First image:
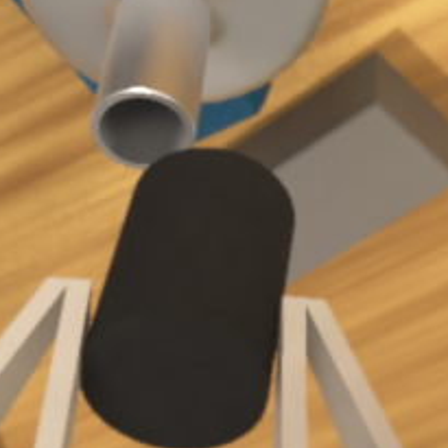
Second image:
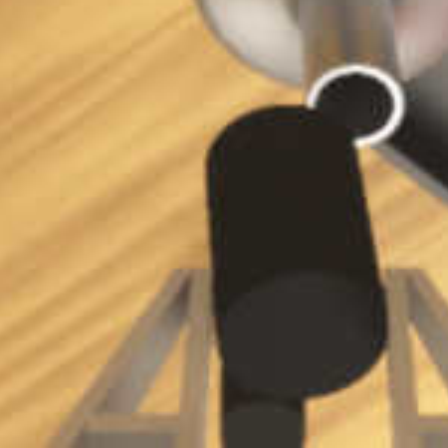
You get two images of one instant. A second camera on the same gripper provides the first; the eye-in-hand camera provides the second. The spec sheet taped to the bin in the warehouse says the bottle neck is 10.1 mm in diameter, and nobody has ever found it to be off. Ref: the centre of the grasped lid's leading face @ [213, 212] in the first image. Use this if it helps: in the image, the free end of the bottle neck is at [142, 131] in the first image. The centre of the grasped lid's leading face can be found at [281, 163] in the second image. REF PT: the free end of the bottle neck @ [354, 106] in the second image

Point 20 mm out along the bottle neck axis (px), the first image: [113, 283]
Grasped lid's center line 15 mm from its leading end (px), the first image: [186, 326]
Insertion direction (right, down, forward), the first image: [0.02, -0.64, 0.77]
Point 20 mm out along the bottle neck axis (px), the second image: [367, 239]
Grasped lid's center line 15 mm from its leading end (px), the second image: [296, 279]
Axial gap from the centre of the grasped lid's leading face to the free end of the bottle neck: 9.5 mm
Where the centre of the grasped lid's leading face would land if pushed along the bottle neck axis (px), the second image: [279, 103]
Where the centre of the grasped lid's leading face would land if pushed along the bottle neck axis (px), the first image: [221, 144]
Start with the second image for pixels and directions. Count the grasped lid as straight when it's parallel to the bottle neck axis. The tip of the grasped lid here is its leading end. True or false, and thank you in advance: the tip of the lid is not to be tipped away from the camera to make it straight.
False
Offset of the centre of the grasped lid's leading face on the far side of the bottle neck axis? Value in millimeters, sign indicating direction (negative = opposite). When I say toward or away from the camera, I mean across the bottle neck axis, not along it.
-1.0
